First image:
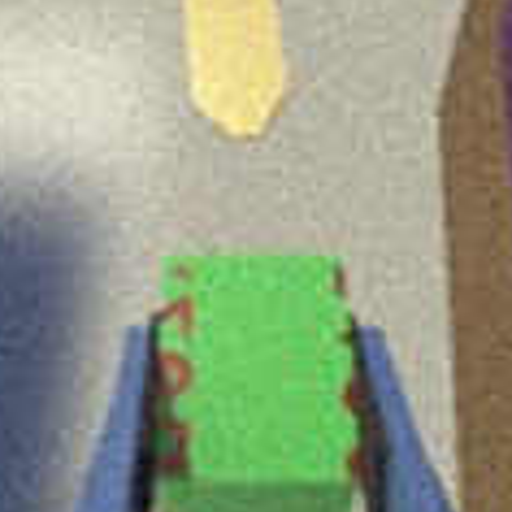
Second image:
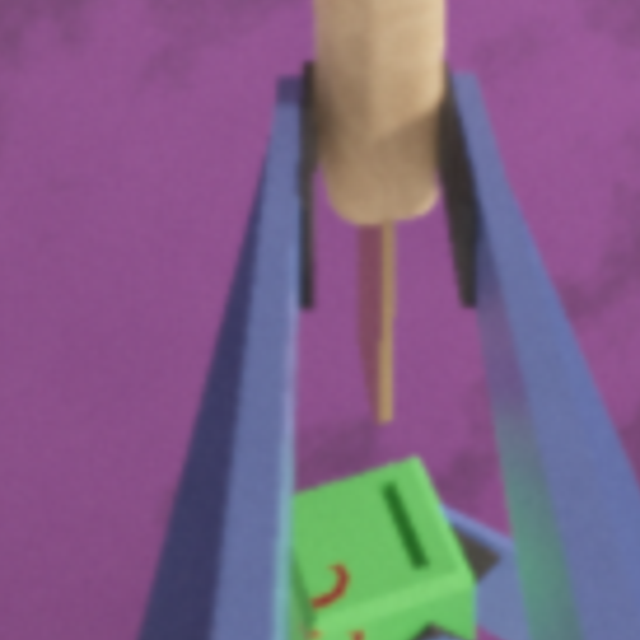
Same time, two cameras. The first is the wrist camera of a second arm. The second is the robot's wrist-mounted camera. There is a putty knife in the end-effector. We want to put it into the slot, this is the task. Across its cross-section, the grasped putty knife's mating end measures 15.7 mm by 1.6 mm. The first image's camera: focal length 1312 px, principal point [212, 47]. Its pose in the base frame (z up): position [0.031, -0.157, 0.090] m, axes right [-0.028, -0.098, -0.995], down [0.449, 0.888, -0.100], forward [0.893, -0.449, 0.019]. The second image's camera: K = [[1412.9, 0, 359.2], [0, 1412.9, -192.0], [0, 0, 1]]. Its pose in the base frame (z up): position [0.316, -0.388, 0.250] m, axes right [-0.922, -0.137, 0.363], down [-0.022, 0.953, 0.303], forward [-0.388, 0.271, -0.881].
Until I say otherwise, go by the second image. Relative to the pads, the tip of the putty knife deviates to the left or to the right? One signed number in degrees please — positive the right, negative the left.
0.0
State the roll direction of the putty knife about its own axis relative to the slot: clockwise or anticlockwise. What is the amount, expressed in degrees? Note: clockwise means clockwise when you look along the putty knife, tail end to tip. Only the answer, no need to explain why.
Clockwise, 5.9°
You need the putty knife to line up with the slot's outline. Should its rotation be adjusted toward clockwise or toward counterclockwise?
It should be adjusted toward counterclockwise.
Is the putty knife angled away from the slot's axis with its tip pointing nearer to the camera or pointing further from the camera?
Further
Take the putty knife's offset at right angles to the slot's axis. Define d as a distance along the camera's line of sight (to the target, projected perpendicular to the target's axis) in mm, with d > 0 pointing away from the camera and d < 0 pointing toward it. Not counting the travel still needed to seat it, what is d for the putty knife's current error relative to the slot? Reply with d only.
-1.8
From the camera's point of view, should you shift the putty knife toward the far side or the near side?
The far side
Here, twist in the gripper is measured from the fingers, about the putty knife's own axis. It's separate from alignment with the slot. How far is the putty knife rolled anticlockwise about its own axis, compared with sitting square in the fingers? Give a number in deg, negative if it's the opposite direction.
+11.5
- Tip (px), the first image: [246, 136]
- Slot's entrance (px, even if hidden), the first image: [251, 272]
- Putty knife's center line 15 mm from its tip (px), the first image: [236, 64]
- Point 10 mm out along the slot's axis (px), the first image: [249, 213]
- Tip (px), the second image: [373, 411]
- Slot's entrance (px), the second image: [403, 524]
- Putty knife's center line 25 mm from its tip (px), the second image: [374, 299]
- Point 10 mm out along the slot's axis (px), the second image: [403, 480]
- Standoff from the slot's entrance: 27.3 mm
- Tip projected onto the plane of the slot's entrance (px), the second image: [376, 534]
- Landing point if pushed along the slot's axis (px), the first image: [248, 287]
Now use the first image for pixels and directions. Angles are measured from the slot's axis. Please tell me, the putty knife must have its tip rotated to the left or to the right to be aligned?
To the left.
